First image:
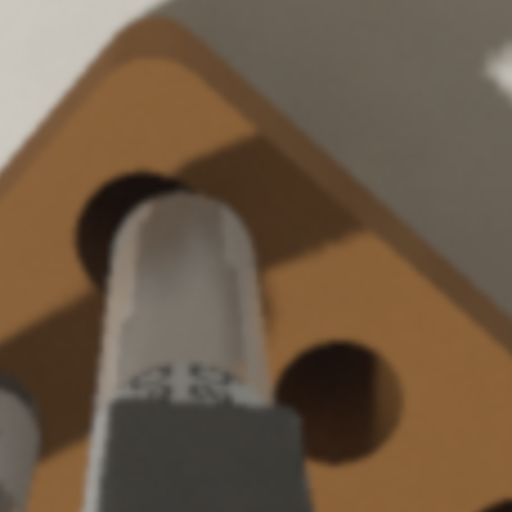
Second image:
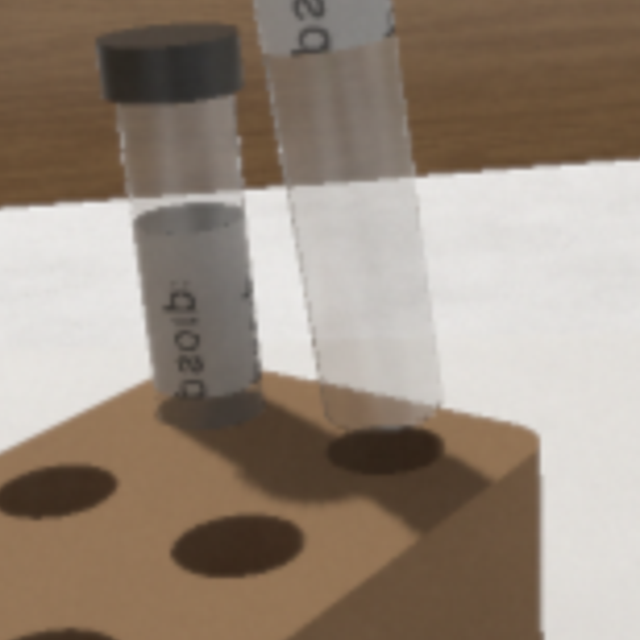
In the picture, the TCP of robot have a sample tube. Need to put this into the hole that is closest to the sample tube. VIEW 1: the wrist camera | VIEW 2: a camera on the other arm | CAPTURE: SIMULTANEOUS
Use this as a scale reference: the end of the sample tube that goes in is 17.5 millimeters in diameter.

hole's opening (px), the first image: (143,239)
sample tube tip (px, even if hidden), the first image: (183,258)
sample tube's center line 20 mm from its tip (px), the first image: (183,317)
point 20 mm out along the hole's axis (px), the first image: (141,281)
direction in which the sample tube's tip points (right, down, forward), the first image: [-0.01, -0.39, 0.92]
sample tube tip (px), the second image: (384,410)
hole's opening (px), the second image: (385,448)
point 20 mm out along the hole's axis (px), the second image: (378,324)
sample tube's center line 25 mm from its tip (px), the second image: (359,247)
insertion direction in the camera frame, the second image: [0.05, 0.90, 0.43]
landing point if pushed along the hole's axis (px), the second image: (387,462)
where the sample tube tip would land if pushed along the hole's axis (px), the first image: (182,241)
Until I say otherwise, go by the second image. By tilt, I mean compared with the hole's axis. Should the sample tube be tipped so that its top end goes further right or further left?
right
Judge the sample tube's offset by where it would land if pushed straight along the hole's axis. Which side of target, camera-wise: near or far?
Near.
